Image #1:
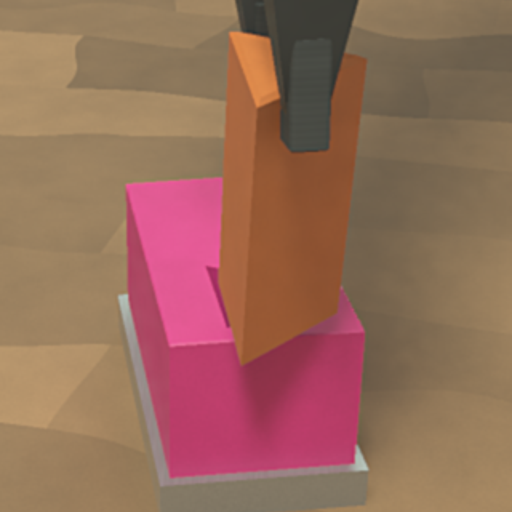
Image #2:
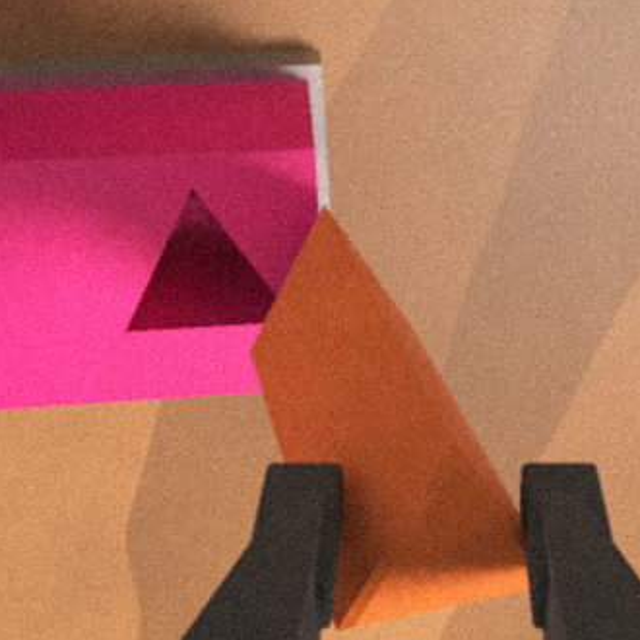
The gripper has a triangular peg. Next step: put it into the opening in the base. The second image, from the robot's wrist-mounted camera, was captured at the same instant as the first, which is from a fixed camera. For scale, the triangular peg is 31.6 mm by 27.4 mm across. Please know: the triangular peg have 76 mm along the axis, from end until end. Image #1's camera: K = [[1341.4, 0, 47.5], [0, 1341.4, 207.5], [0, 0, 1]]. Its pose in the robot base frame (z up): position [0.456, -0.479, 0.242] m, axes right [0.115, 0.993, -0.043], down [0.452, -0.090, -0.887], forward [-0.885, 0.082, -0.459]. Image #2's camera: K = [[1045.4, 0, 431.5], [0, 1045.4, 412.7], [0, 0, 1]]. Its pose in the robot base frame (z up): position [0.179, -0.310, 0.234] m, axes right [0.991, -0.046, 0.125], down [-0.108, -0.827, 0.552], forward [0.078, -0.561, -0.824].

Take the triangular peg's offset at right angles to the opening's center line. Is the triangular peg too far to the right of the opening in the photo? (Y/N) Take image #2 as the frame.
Y
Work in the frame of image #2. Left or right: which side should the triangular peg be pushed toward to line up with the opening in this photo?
left
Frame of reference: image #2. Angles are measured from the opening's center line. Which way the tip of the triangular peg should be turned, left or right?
It should be turned to the right.
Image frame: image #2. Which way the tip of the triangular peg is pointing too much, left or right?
It points too much to the left.
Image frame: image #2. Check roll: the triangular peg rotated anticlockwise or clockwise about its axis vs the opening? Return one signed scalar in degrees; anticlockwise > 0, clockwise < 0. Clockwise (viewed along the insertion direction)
0
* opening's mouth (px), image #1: (250, 293)
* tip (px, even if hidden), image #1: (265, 322)
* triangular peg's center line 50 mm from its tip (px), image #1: (277, 159)
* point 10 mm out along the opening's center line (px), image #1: (251, 260)
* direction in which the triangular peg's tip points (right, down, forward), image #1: [0.04, 0.80, 0.60]
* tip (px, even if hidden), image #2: (328, 293)
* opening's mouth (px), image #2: (205, 283)
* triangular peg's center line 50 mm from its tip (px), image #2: (400, 445)
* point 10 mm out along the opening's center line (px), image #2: (202, 308)
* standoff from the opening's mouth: 5.0 mm
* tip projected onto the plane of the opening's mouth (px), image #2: (327, 281)
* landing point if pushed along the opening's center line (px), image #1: (264, 339)
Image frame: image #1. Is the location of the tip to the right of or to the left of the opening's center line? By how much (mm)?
right, 4.0 mm
